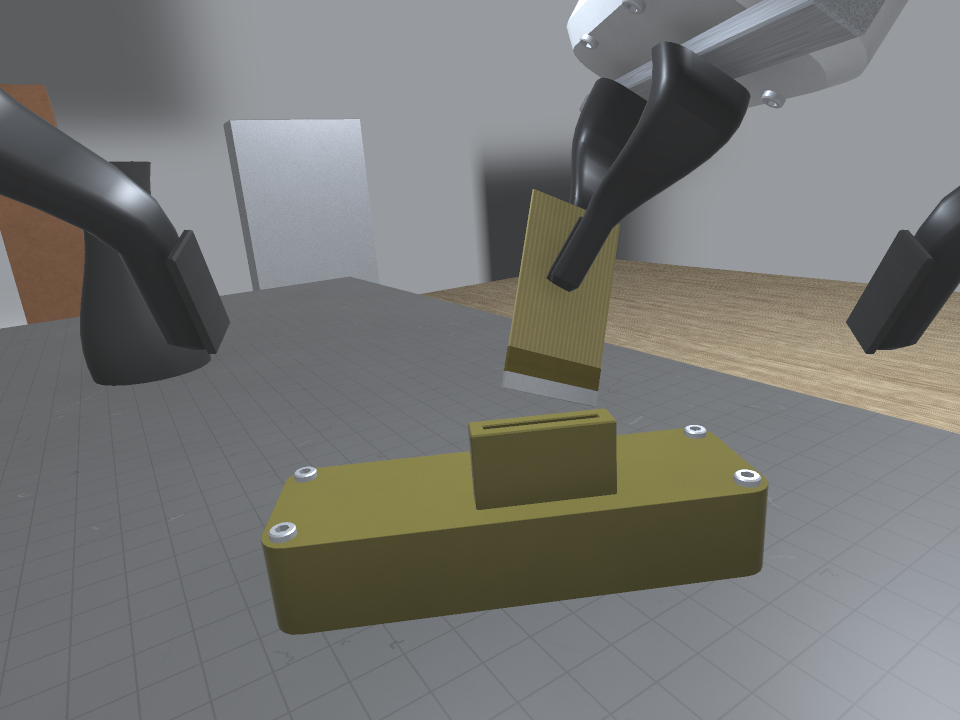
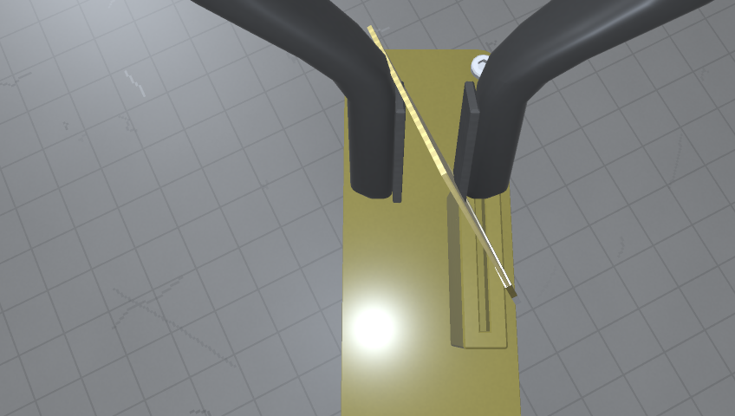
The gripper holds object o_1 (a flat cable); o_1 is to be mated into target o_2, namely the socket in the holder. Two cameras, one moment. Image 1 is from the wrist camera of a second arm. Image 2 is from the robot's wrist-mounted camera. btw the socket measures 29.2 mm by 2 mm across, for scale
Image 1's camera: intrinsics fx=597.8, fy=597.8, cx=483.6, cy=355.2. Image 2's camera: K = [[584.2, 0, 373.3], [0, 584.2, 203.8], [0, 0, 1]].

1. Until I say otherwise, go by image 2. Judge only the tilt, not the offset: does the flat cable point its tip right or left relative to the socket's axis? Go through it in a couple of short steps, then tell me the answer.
Tip at x=486, y=241
30 mm back along its center line: x=444, y=167
If it were straight, that would be at x=524, y=212
The difference has a component of 73.9 px left
At about 6.57 px/mm, that's 73.9 / 6.57 = 11.2 mm
Its rear end leans asin(11.2 / 30) = 22° that way, so its tip points right
So: Right

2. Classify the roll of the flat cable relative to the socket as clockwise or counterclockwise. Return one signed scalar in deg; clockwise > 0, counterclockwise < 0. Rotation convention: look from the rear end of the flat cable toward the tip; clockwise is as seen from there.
-23

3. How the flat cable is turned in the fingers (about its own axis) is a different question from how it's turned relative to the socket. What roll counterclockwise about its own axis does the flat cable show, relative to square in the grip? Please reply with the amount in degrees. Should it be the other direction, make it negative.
19

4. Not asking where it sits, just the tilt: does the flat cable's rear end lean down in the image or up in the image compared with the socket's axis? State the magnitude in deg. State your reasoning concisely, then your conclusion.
Tip at x=486, y=241
30 mm back along its center line: x=444, y=167
If it were straight, that would be at x=524, y=212
The difference has a component of 49.9 px up in the image
At about 6.4 px/mm, that's 49.9 / 6.4 = 7.8 mm
Its rear end leans asin(7.8 / 30) = 15° that way, so its tip points down in the image
So: 15° up

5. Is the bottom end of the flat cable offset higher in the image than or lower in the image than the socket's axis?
Higher

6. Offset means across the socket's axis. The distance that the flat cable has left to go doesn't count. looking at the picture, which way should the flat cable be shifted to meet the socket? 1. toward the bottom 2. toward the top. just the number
1
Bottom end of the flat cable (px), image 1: x=550, y=397
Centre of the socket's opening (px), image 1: x=540, y=421
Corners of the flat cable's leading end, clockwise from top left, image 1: x=501, y=387, x=504, y=387, x=595, y=406, x=592, y=406
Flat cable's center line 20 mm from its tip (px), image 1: x=561, y=319
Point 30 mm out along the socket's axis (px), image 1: x=535, y=303
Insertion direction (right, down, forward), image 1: [0.07, 0.96, 0.28]
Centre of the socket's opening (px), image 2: x=482, y=259
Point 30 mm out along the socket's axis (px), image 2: x=517, y=237
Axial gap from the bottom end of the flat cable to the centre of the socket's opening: 6.0 mm
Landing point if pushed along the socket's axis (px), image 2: x=481, y=246
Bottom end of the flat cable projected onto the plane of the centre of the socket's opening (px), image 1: x=551, y=419
